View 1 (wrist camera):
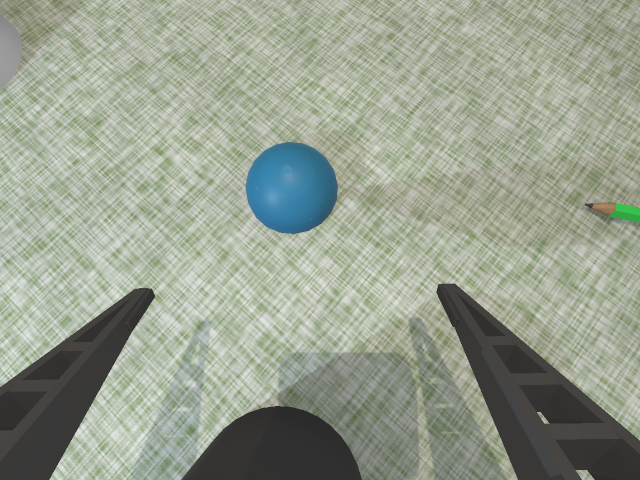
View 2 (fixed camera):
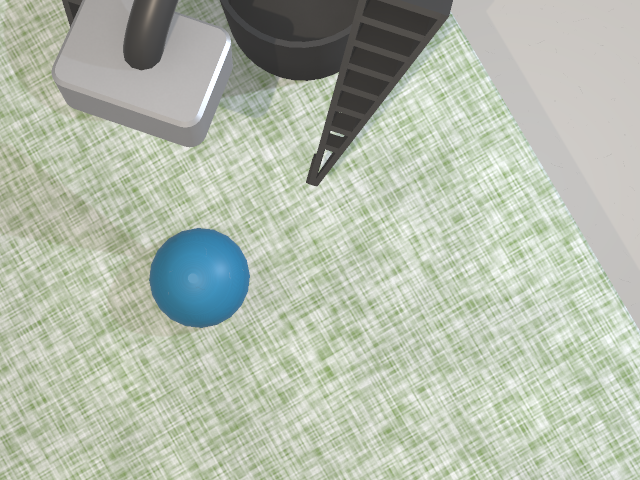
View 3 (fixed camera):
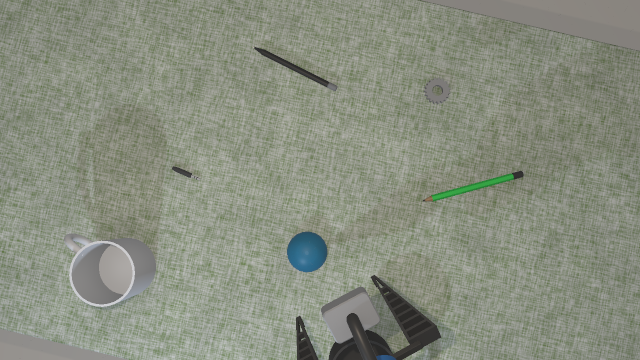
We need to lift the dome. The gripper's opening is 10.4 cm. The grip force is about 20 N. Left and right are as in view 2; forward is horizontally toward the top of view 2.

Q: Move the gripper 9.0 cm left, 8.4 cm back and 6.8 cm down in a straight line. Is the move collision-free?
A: No
